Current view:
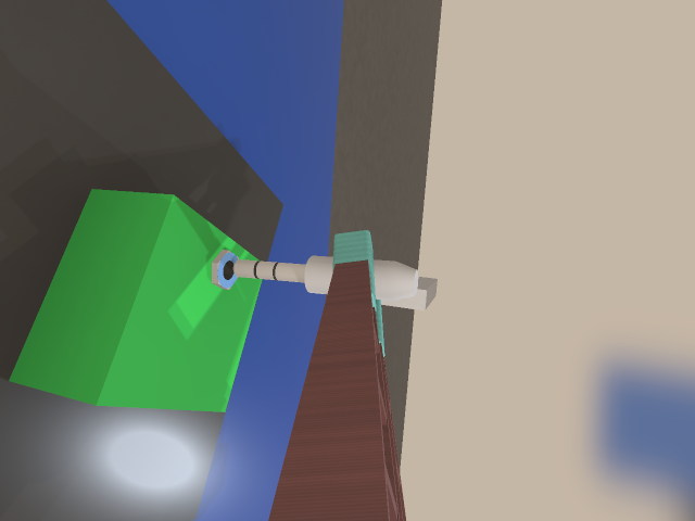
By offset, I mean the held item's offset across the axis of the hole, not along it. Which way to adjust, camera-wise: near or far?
Near.

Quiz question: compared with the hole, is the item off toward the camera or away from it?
Away from it

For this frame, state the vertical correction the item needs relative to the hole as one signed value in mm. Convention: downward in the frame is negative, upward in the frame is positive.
-1 mm

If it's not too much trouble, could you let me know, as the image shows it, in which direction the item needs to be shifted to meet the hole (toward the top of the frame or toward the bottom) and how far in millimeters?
Toward the bottom of the frame, 1 mm

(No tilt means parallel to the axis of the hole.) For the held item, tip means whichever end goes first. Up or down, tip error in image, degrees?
Down 2°

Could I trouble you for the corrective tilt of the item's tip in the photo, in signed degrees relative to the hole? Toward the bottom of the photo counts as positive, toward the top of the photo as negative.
-2°
